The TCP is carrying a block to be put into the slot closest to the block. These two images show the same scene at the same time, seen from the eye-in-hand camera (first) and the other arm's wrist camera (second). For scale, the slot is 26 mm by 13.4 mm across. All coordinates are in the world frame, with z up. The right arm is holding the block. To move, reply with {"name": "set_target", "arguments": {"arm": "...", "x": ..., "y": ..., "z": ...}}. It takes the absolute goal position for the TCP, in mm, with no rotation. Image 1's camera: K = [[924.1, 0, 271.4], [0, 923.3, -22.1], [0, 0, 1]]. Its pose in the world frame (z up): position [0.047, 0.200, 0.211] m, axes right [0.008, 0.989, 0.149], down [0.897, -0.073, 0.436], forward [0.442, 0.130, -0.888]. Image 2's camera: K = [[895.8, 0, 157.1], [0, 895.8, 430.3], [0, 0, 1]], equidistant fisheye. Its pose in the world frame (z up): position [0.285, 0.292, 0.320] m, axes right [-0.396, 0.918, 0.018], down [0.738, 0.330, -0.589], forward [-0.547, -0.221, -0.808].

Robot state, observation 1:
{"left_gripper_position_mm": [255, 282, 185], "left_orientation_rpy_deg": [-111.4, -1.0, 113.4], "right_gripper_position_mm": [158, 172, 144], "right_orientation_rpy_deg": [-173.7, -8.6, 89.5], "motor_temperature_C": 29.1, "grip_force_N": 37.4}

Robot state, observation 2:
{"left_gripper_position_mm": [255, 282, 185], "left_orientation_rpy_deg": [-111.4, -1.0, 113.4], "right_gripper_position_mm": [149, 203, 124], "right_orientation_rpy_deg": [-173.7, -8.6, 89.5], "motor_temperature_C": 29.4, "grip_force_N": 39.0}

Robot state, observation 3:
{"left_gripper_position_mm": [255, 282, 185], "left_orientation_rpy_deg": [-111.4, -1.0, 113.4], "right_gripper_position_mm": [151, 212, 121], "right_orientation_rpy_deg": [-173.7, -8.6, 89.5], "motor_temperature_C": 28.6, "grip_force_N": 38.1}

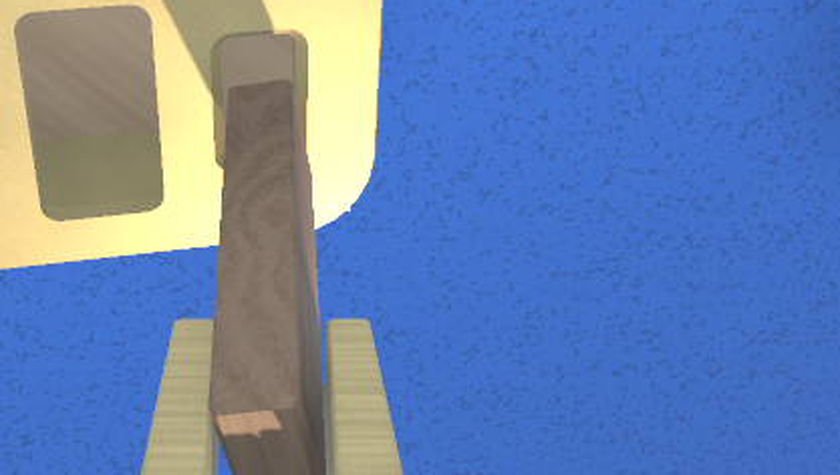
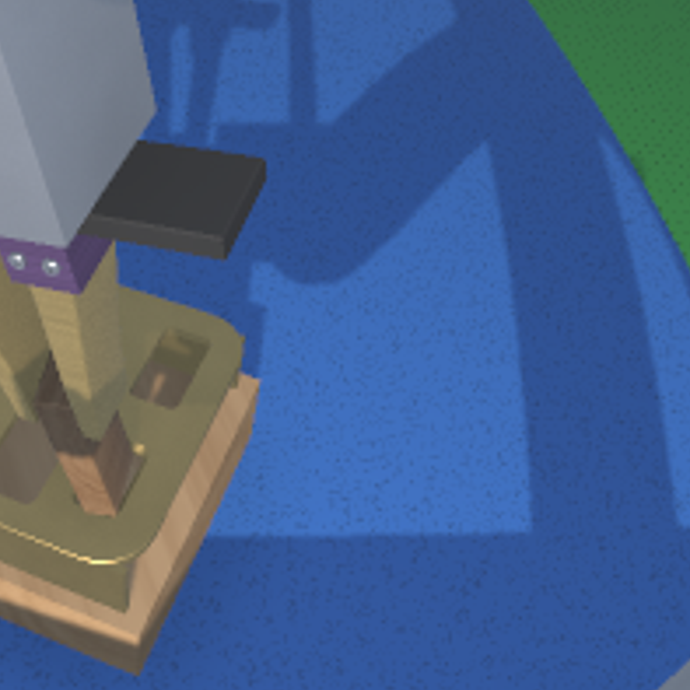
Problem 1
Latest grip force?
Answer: 38.1 N

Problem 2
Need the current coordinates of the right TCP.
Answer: [151, 212, 121]

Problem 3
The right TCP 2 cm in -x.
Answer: {"name": "set_target", "arguments": {"arm": "right", "x": 131, "y": 212, "z": 121}}
